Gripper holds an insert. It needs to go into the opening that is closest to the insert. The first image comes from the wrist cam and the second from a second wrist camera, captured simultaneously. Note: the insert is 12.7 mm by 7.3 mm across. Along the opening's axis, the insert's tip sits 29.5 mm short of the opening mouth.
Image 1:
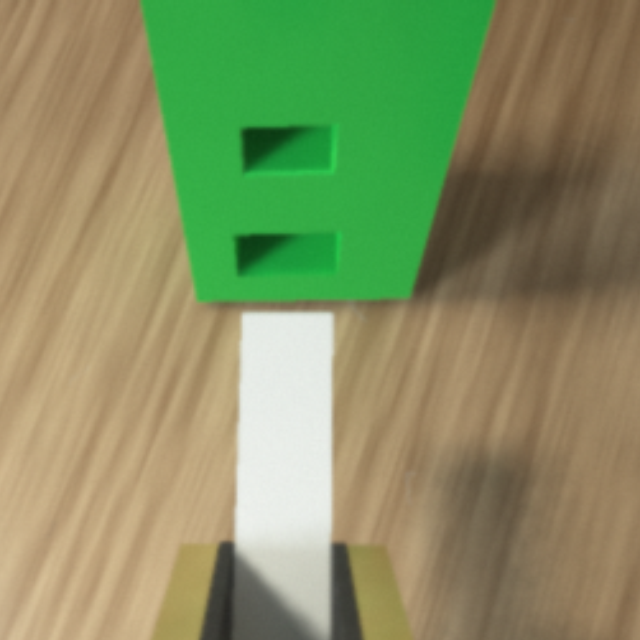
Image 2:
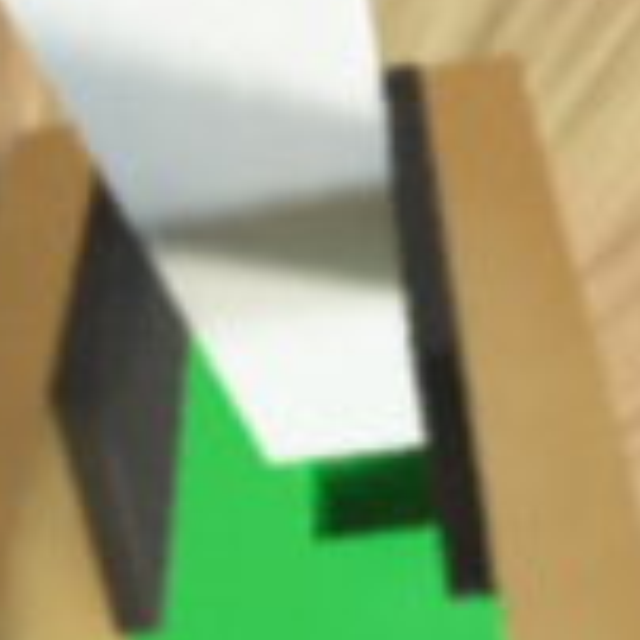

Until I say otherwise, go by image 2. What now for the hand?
It's lined up and straight, so guide it straight in.
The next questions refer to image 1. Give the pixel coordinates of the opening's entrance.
(288, 151)
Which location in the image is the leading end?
(287, 325)
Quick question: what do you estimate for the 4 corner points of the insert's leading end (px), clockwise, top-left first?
(245, 312), (328, 312), (325, 337), (247, 337)
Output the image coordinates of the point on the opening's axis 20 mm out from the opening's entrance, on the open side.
(286, 267)
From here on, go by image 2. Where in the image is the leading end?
(349, 406)
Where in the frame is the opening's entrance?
(381, 486)
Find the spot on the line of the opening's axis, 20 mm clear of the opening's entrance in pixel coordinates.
(361, 434)
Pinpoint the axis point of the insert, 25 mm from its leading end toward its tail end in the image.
(313, 306)
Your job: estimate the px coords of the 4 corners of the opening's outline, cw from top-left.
(301, 451), (450, 432), (462, 522), (311, 540)
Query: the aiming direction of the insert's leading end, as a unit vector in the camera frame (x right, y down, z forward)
[0.19, 0.32, 0.93]
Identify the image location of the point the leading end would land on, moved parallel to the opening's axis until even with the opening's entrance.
(379, 487)
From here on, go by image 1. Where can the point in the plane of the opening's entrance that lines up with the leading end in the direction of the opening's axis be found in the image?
(289, 151)
